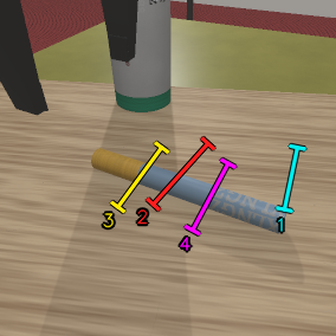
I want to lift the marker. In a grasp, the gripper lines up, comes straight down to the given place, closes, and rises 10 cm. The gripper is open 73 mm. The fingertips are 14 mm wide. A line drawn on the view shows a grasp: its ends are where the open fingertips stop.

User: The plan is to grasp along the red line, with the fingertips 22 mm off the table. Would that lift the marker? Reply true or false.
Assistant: false
